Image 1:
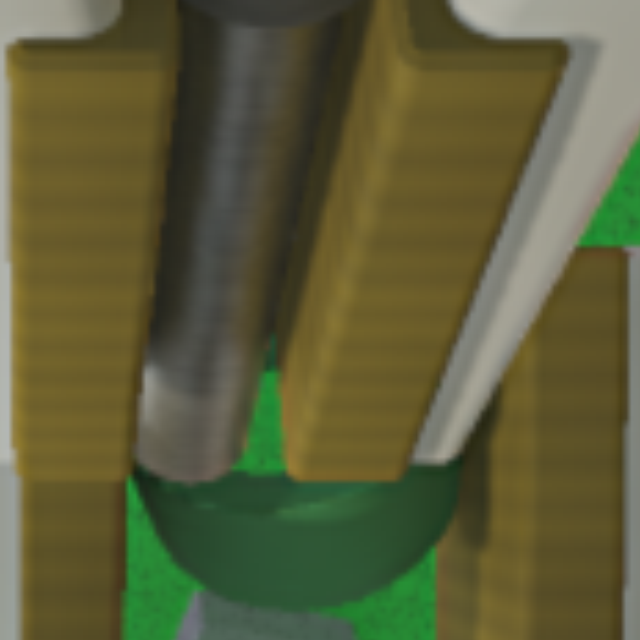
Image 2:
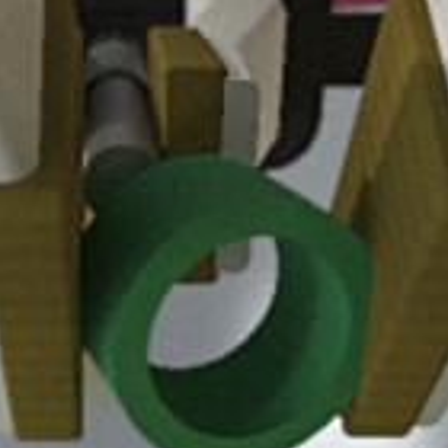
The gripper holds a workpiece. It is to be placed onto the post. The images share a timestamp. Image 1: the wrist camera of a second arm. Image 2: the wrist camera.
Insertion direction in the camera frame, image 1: [0.00, -0.48, -0.88]
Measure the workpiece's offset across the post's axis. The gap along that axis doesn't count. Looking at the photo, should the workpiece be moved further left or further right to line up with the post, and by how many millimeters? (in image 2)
Further left, 5.3 mm
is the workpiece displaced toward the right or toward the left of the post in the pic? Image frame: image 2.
toward the right
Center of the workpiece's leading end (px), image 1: [274, 356]
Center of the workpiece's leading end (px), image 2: [190, 281]
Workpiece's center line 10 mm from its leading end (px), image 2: [225, 316]
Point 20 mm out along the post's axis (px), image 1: [166, 563]
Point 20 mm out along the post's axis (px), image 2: [126, 247]
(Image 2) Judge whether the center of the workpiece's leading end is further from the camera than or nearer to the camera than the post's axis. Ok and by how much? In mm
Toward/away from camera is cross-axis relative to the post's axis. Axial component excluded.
9.8 mm further
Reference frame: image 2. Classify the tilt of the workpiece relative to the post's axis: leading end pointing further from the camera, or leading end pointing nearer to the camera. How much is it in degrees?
3 degrees nearer
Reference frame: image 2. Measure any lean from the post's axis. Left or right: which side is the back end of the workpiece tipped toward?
Right
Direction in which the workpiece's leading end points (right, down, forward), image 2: [-0.28, -0.48, 0.83]
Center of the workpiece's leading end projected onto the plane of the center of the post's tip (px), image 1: [281, 323]
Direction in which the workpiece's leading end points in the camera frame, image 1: [-0.25, -0.47, -0.85]
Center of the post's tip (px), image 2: [122, 186]
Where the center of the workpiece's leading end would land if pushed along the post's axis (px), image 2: [187, 268]
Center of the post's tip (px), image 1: [187, 429]
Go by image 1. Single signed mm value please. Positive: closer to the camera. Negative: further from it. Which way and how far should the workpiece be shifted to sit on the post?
10.0
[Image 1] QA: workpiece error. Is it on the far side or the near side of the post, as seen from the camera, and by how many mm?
Far side, 10.0 mm
